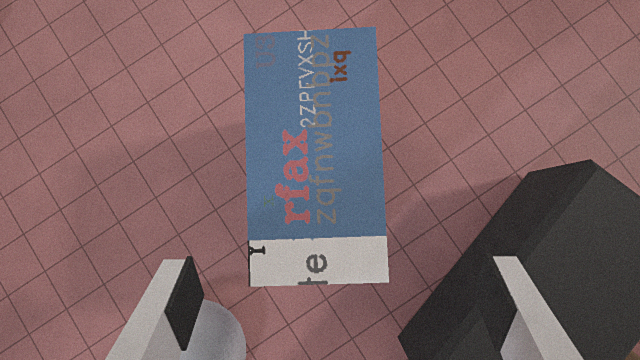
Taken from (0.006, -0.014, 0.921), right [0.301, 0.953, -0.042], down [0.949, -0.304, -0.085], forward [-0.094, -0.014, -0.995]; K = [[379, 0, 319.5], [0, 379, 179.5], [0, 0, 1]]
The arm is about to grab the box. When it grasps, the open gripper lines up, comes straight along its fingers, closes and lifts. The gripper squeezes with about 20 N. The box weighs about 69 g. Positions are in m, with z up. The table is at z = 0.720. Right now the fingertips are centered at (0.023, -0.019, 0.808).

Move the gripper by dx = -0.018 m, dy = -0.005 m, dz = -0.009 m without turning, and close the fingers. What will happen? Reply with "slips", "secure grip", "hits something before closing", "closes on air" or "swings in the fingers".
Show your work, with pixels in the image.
Open fingertips: (180, 221) and (435, 217)
Their height above the table: 0.080 m
Way in: clear.
The fingers overlap it by 0.022 m from their tips.
Width at the pads: 0.039 m
Once gripped, the pads press on it head-on.
Weight: about 69 g
Center of mass: (320, 170)
The pads can hold that.
Answer: secure grip
